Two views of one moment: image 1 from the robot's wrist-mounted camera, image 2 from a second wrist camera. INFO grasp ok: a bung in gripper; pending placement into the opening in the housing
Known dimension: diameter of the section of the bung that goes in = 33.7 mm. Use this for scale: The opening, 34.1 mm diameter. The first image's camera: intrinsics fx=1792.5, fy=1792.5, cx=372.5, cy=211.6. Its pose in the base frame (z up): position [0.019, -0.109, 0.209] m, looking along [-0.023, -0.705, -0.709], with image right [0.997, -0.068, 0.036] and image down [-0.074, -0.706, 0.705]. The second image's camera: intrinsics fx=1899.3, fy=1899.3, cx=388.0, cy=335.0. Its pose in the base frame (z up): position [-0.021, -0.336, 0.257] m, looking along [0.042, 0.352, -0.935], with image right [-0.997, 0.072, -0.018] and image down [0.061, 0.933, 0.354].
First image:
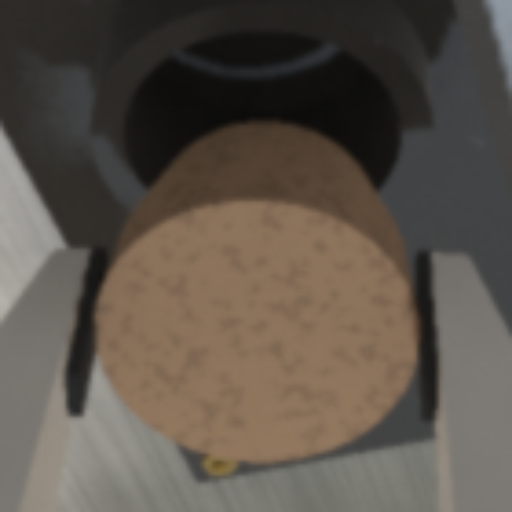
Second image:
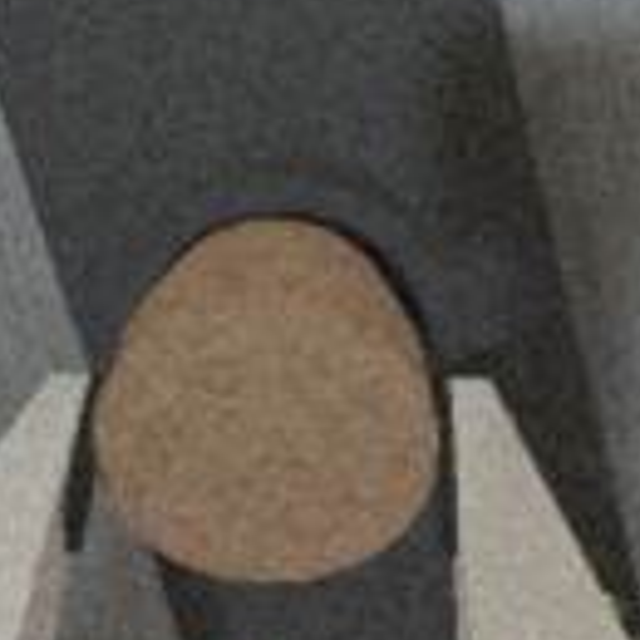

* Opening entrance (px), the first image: (263, 139)
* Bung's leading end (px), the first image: (266, 218)
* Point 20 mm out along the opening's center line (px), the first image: (261, 257)
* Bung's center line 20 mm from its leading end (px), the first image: (259, 315)
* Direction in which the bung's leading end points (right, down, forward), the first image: [-0.01, -0.54, 0.84]
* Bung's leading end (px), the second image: (275, 322)
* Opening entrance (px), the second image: (283, 347)
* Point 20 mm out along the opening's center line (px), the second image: (270, 413)
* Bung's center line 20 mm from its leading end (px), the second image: (267, 425)
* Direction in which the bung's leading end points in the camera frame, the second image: [-0.01, -0.54, 0.84]
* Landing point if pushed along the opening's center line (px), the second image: (280, 300)
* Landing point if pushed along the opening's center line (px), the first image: (266, 174)
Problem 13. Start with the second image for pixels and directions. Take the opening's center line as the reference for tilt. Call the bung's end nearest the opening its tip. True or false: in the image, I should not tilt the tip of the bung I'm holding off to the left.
True
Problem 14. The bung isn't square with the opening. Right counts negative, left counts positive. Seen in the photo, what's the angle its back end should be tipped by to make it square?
4°
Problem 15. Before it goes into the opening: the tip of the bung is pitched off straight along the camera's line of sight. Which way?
Toward the lens
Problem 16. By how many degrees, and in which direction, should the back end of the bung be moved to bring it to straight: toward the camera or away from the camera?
11°, toward the camera
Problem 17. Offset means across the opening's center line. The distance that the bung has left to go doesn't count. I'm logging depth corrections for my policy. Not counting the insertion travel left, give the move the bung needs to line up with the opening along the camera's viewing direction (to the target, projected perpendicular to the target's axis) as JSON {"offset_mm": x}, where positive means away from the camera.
{"offset_mm": 6}
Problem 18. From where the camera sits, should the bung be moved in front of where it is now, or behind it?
behind
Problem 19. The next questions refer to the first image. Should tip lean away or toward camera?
toward
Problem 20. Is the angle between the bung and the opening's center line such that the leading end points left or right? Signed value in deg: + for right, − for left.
2
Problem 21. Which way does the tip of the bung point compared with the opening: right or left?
Right
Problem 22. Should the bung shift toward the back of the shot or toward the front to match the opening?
Toward the front
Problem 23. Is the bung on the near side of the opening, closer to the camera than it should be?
No
